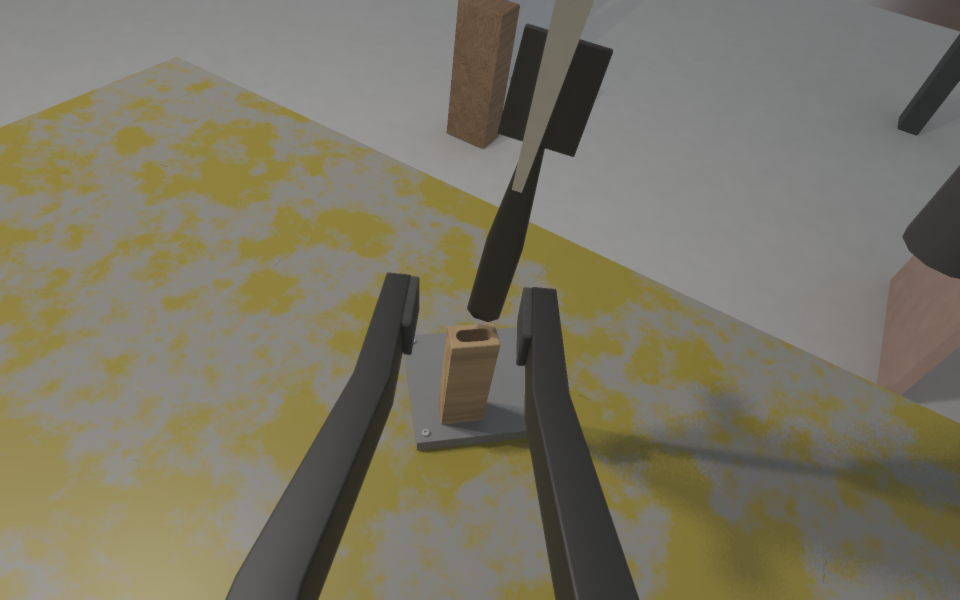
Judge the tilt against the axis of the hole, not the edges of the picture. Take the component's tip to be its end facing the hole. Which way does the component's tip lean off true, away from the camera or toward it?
Toward
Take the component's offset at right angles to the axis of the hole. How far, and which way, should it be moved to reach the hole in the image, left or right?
2.1 mm left
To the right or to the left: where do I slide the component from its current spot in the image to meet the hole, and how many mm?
To the left, 2.1 mm
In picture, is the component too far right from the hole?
Yes
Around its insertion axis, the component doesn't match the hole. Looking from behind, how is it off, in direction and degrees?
Clockwise by 24.7°
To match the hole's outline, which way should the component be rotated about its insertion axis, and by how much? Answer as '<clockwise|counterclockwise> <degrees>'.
counterclockwise 24.7
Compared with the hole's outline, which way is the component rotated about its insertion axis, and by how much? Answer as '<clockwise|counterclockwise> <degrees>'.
clockwise 24.7
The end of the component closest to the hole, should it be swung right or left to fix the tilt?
It should be swung right.
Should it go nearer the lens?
Yes
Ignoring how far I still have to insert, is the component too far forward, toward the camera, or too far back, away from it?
It's too far back.
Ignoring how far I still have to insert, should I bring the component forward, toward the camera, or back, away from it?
I should bring it forward.
